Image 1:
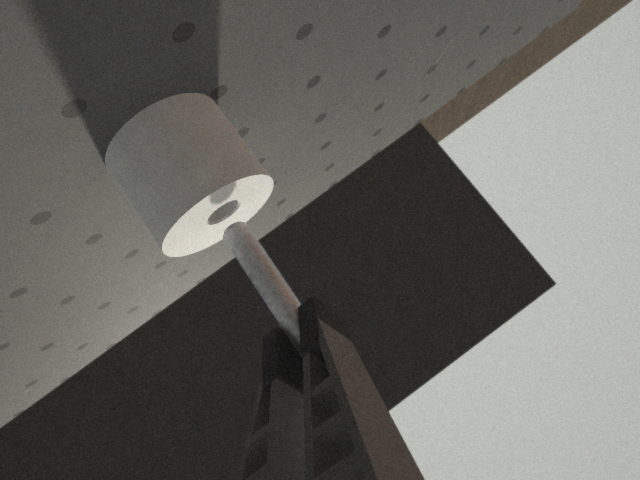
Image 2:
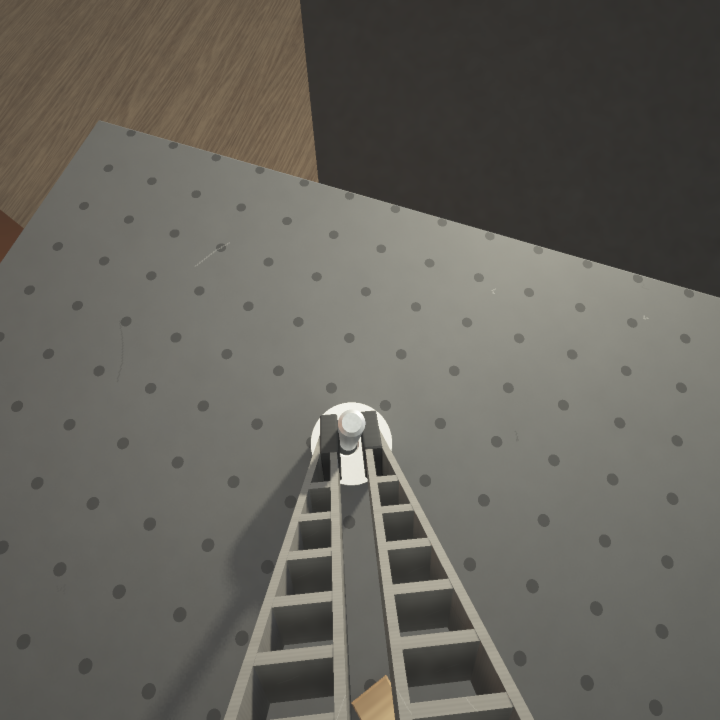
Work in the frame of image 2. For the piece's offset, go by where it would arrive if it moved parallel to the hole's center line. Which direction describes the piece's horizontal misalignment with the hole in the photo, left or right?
Right
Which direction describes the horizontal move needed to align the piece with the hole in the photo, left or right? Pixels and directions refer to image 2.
Left
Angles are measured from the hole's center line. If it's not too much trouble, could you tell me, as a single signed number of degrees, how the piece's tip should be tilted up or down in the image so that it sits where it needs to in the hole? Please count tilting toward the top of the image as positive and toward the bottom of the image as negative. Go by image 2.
-1.9°
